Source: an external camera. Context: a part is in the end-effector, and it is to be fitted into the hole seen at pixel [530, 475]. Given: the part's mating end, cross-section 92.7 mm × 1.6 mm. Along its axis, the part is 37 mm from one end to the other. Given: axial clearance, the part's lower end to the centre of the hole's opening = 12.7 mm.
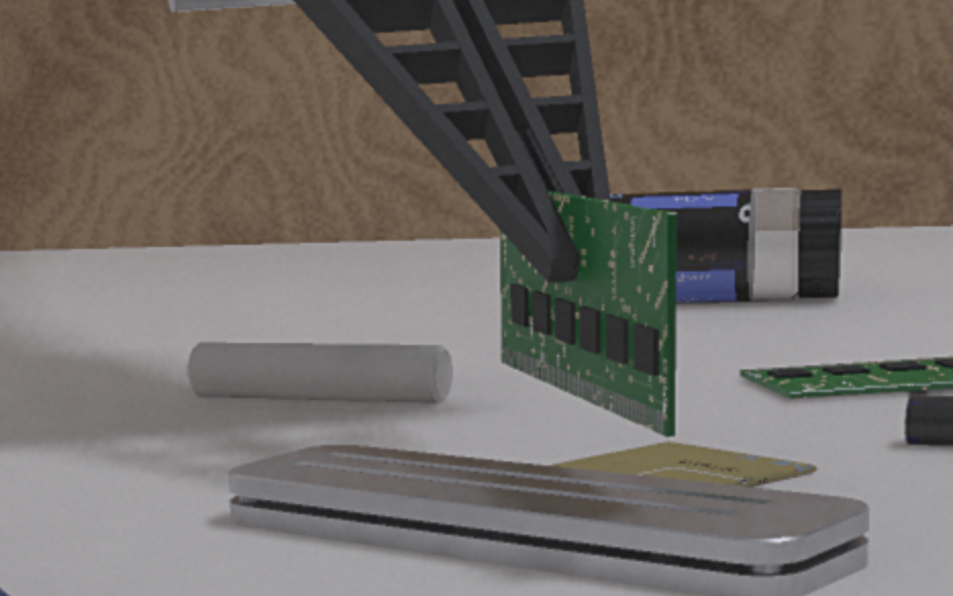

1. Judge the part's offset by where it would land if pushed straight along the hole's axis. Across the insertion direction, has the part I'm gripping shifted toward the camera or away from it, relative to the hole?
It has shifted away from the camera.
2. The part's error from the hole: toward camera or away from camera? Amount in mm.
Away from camera, 12.7 mm.
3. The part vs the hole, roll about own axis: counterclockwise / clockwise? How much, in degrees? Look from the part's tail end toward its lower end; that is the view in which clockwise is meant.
39.0° clockwise
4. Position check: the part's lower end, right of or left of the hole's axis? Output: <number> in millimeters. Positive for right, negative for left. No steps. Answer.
+8.9
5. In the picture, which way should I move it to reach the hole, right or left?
left
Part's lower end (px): [578, 396]
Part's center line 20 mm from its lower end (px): [578, 290]
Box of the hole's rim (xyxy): [336, 453, 757, 501]
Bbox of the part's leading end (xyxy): [504, 364, 670, 435]
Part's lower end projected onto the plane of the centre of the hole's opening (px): [578, 461]
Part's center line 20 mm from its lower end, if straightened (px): [578, 290]
